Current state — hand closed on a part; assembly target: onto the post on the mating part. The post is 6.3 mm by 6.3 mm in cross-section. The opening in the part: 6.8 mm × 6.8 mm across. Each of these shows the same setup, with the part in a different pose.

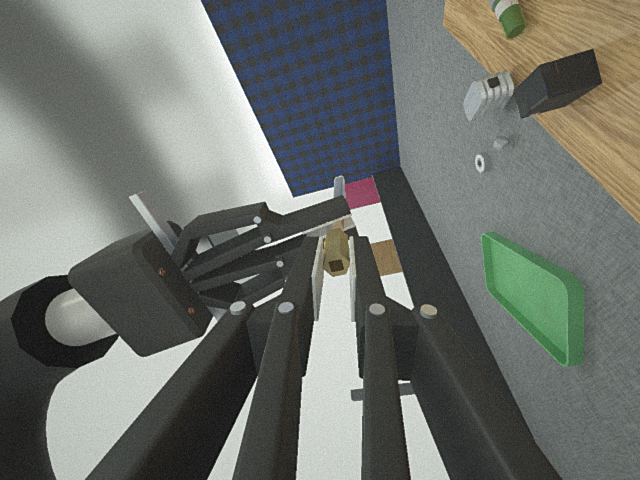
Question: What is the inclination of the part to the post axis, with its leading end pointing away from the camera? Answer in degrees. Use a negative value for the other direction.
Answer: -2

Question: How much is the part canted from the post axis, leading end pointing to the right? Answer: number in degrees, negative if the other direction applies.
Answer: -2

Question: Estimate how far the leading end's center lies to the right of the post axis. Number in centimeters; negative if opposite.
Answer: -0.13
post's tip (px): (338, 228)

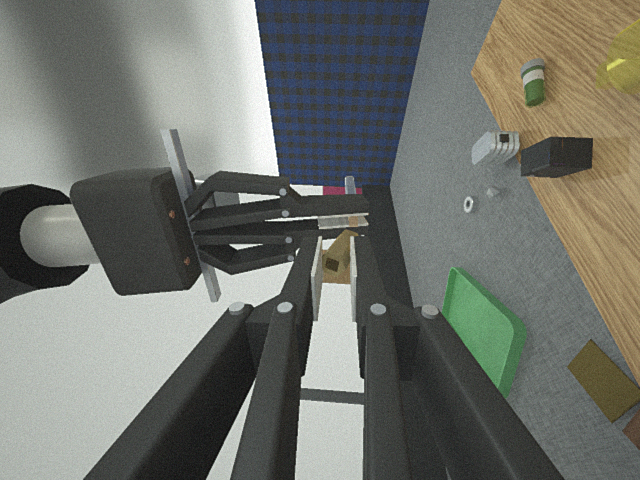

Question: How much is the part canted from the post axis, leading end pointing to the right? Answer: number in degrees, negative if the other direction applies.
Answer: 19

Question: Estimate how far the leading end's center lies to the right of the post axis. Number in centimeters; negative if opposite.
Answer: -0.34
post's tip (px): (353, 222)
